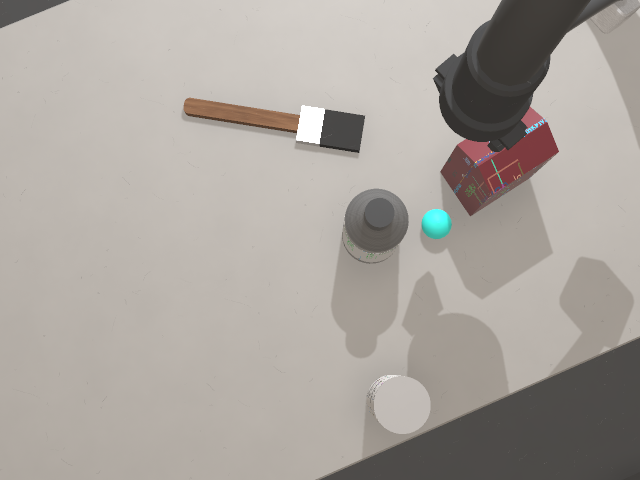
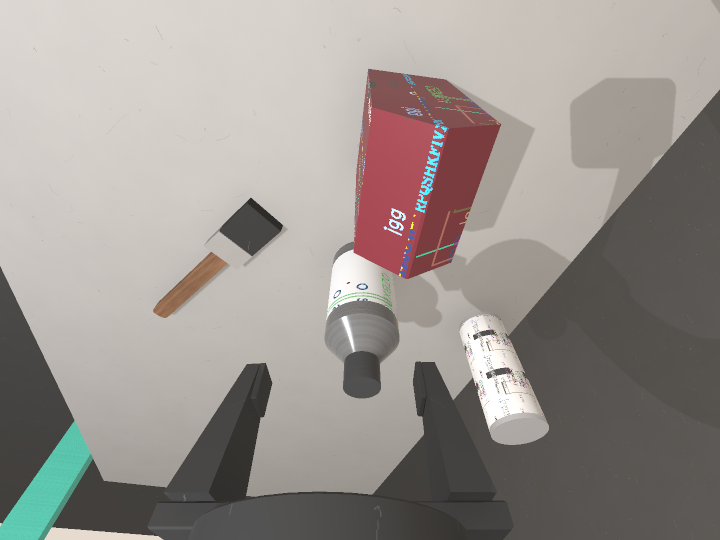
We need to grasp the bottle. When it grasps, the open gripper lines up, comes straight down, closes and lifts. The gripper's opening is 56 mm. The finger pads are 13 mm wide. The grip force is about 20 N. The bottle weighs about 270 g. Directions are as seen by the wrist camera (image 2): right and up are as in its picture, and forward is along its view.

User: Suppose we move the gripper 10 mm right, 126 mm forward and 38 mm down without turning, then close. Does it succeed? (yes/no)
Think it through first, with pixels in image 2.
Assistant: Open fingertips: [327, 371] and [400, 370]
Their height above the table: 135 mm
Way in: clear.
The fingers overlap it by 15 mm from their tips.
Width at the pads: 27 mm
Once gripped, the pads press on it head-on.
Weight: about 270 g
Center of mass: [362, 304], 1 mm horizontally from the middle of where it's gripped
The pads can hold that.
Answer: yes

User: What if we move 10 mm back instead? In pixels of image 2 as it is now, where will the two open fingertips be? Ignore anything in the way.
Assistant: [262, 380] and [418, 379]

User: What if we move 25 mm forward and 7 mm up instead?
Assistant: [284, 341] and [404, 340]
